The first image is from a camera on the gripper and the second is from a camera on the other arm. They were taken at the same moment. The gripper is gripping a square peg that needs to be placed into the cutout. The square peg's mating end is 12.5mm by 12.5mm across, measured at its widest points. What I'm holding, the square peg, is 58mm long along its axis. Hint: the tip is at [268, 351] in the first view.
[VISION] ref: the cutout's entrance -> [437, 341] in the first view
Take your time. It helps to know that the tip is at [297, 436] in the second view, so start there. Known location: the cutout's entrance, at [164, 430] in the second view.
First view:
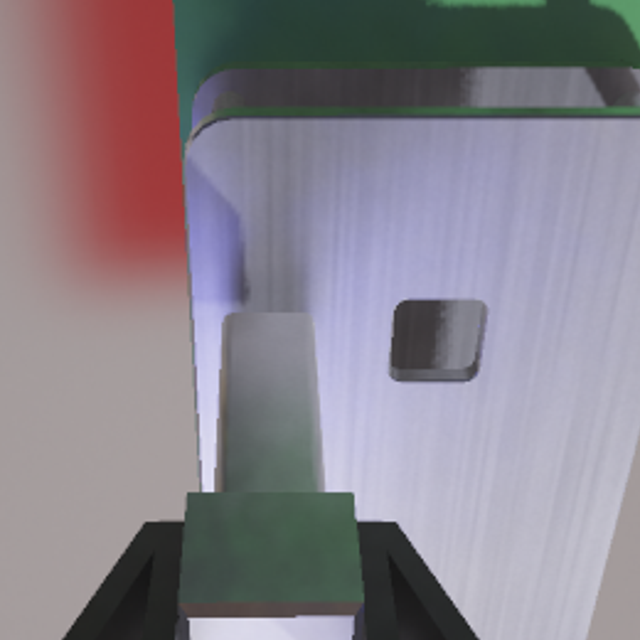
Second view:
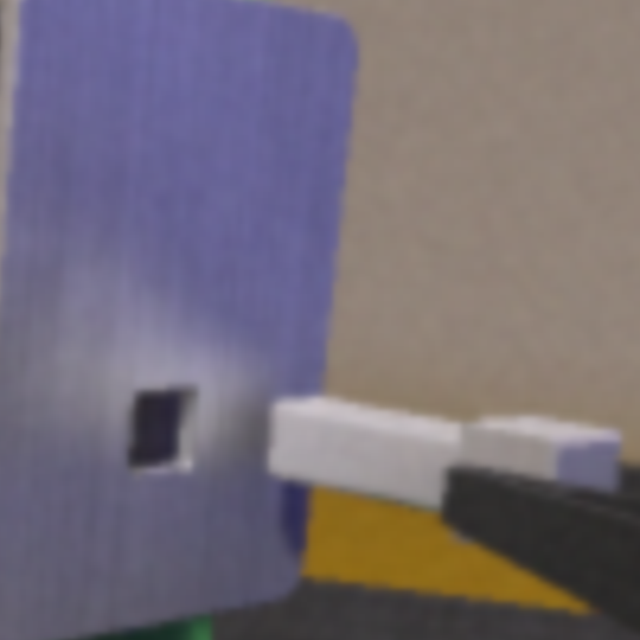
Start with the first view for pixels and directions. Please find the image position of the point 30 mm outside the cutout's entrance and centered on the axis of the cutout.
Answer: [466, 465]

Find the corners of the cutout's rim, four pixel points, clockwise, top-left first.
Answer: [395, 300], [488, 300], [476, 380], [388, 380]

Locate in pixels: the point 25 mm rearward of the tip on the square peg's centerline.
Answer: [269, 464]

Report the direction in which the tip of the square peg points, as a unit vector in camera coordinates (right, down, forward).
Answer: [-0.01, -0.68, 0.74]

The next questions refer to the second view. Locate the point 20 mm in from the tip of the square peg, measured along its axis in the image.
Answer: [389, 455]

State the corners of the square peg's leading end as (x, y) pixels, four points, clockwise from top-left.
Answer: [272, 400], [326, 397], [321, 471], [267, 477]

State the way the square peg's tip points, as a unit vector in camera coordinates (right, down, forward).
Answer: [-0.81, -0.15, 0.56]

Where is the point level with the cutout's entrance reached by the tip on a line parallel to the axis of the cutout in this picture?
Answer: [274, 430]

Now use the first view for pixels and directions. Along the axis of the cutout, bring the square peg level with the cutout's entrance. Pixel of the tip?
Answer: [268, 332]

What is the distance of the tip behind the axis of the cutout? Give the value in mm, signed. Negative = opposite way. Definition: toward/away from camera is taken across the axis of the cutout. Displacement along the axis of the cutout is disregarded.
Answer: -5.0

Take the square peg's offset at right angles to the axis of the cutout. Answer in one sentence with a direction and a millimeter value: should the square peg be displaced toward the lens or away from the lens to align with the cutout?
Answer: It should be displaced 5.0 mm away from the lens.

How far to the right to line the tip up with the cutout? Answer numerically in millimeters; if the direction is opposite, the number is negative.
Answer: 23.5

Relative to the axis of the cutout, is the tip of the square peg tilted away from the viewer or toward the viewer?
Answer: Toward

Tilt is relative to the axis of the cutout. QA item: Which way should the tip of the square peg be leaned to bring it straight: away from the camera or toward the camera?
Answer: The tip should be leaned 3° away from the camera.

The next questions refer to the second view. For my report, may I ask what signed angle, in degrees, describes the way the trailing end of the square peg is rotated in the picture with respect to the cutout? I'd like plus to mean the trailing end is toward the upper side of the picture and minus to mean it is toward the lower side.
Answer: +3°
